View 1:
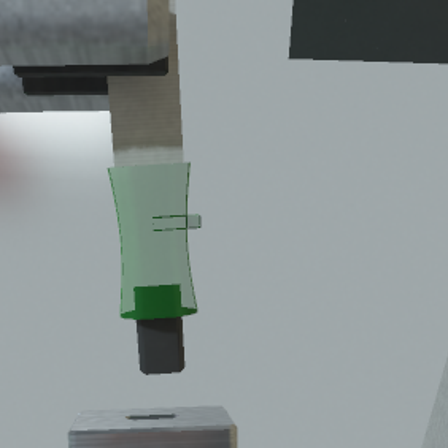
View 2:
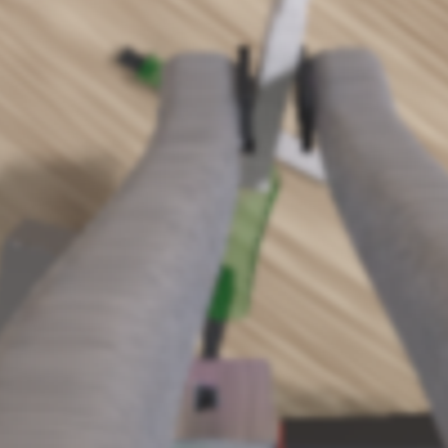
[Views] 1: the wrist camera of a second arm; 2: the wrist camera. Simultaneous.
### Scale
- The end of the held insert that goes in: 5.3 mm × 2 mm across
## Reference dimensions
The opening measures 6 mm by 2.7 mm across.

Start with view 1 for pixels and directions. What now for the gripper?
Tilt the held insert's tail end 9.0° away from the camera, pivoting on its tip. Shift the held insert 1.4 mm left. Then push it straight in.
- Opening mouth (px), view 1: (152, 417)
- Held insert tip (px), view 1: (162, 371)
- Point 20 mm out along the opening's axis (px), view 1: (145, 244)
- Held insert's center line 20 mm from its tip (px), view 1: (150, 194)
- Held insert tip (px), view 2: (209, 350)
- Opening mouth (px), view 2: (206, 396)
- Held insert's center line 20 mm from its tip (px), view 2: (245, 198)
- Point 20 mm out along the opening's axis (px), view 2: (212, 242)
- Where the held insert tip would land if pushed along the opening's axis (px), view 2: (207, 389)
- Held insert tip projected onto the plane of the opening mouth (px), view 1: (164, 416)
